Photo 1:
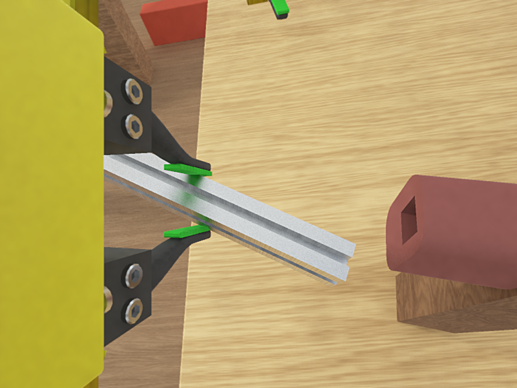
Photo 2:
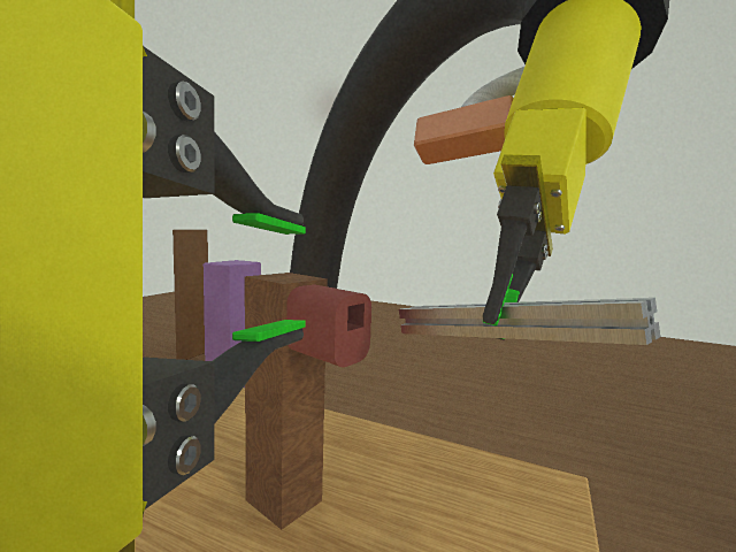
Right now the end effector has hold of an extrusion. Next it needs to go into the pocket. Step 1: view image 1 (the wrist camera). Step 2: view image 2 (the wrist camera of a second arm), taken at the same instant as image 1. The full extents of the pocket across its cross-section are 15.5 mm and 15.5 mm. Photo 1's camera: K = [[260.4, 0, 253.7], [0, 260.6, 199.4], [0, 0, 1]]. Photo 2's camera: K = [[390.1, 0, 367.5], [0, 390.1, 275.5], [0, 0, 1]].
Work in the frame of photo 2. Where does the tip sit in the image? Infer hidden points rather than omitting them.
(409, 319)

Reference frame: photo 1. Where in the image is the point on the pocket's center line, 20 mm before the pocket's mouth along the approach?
(356, 214)

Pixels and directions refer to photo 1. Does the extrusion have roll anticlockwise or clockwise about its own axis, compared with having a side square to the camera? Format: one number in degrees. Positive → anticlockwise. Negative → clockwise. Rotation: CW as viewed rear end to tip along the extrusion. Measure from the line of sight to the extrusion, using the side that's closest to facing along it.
20

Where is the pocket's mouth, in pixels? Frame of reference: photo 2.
(356, 316)

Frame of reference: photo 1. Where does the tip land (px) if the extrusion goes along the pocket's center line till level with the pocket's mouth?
(410, 277)

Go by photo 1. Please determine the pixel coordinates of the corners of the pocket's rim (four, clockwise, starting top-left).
(414, 195), (417, 231), (402, 245), (400, 212)

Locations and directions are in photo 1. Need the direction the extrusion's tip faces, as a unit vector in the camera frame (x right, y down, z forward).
[0.91, 0.40, -0.12]

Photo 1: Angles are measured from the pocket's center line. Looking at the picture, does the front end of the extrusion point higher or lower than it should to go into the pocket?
lower

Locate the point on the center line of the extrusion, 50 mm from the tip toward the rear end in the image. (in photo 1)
(228, 214)

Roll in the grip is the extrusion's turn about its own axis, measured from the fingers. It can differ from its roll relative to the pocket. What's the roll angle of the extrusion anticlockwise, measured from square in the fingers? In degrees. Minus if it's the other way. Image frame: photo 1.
29

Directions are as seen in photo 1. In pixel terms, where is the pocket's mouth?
(408, 221)

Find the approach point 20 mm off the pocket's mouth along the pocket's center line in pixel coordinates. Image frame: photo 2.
(381, 322)

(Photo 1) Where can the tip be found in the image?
(343, 266)

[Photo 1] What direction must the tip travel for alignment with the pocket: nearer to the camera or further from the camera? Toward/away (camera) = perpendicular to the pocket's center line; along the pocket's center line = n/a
Further

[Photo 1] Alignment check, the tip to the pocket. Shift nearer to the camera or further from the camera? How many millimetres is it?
Further, 7.5 mm

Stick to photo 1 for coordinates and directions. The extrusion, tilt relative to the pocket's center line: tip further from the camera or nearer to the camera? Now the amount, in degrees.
Further, 7 degrees

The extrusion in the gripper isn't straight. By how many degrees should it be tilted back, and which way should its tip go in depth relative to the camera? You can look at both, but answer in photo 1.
7°, tip toward the camera

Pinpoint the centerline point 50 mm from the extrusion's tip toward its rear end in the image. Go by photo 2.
(474, 319)

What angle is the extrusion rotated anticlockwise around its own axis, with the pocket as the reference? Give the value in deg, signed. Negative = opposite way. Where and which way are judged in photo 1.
1

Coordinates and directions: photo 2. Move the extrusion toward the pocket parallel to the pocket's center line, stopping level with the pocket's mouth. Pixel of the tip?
(378, 312)

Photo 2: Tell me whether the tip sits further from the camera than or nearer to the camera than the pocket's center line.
Further
